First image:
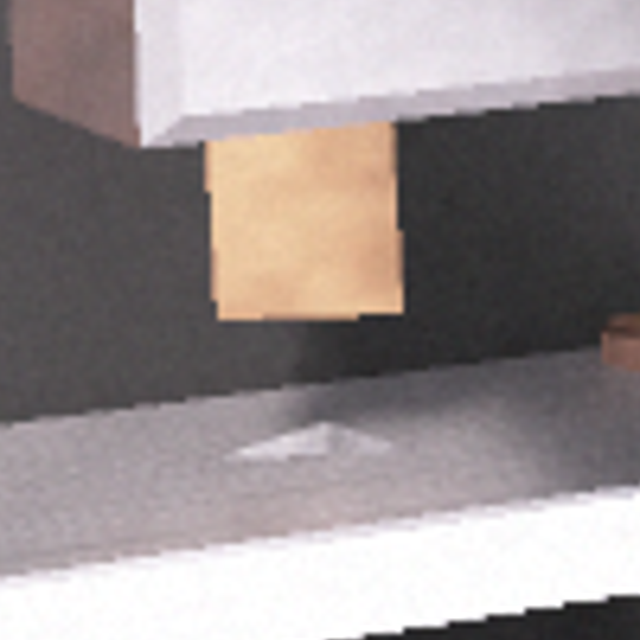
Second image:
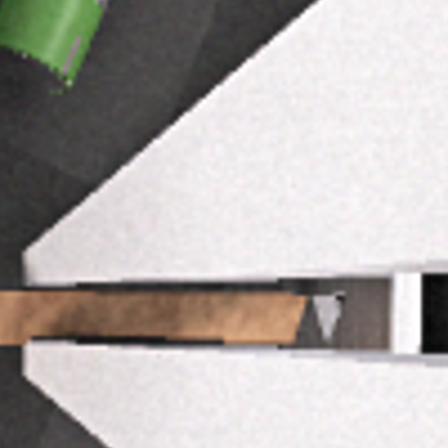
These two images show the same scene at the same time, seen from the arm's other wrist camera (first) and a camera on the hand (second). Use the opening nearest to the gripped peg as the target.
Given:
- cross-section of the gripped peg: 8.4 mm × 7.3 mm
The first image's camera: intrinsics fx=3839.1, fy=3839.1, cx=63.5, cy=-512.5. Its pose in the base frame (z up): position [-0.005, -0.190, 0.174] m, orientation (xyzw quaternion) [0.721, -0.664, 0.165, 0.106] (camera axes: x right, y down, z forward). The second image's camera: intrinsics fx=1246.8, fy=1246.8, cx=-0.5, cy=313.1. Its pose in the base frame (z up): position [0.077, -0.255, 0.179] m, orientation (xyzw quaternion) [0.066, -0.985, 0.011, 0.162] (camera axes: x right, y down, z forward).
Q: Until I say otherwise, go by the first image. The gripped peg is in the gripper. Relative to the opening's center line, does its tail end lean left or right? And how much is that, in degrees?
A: 0°

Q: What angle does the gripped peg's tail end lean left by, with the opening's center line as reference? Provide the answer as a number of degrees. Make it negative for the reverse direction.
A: 0

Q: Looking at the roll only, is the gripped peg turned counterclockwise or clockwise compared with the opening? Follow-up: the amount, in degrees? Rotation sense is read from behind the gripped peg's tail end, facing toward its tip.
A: 0°

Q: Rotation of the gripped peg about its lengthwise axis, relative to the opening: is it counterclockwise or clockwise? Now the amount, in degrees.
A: 0°
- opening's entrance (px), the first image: x=320, y=443
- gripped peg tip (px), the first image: x=313, y=307
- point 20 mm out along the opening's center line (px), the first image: x=297, y=3
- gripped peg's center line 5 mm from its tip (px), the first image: x=307, y=197
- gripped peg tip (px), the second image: x=292, y=311
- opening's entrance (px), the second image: x=327, y=311
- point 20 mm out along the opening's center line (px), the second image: x=211, y=310
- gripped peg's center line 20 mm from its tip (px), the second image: x=173, y=310
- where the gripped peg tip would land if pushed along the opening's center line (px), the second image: x=327, y=311
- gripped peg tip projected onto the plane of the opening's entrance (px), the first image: x=320, y=443
